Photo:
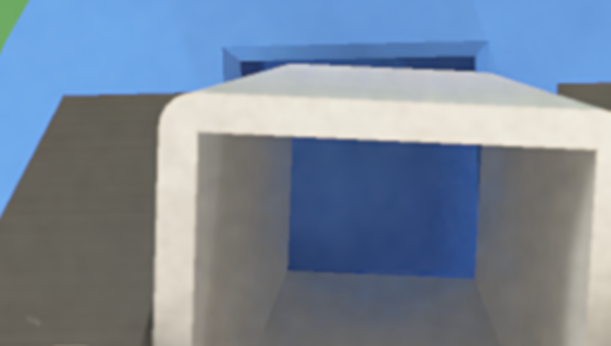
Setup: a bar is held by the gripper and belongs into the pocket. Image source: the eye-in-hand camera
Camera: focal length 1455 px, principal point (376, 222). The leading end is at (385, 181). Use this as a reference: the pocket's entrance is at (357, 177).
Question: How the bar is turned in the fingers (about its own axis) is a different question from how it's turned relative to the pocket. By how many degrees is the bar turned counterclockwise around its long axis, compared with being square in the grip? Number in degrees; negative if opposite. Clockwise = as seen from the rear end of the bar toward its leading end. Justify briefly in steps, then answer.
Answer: Across its leading end, its midline runs from (272, 176) to (497, 186)
Square in the fingers, that would run from (272, 184) to (497, 178)
So it's rolled about 4° clockwise
Answer: -4
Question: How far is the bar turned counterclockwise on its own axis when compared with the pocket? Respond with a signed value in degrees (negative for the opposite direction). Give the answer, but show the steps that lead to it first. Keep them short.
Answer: Across its leading end, its midline runs from (272, 176) to (497, 186)
Matched to the pocket, that would run from (272, 184) to (497, 178)
So it's rolled about 4° clockwise
Answer: -4
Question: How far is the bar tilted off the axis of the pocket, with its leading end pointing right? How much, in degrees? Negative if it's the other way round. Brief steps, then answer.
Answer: Leading end at (385, 181)
50 mm back along its center line: (386, 230)
If it were straight, that would be at (332, 232)
The difference has a component of 53.2 px right
At about 10.0 px/mm, that's 53.2 / 10.0 = 5.3 mm
Its rear end leans asin(5.3 / 50) = 6° that way, so its leading end points left
Answer: -6
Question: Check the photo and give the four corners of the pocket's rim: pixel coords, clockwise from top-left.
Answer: (237, 61), (474, 55), (478, 294), (245, 295)
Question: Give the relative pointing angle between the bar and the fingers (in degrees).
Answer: 19 deg
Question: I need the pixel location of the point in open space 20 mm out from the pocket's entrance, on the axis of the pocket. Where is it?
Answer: (337, 194)
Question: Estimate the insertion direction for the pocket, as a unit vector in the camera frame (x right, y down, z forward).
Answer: [0.11, -0.13, 0.99]
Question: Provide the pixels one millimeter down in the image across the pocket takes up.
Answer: 7.4
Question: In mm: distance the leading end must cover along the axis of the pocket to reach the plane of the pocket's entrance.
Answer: Hard to tell when looking along the axis: roughly 0 to 17 mm. A side view would settle it.
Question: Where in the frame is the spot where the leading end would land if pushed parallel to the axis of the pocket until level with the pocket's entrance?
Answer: (386, 180)
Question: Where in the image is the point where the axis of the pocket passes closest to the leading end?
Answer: (356, 179)
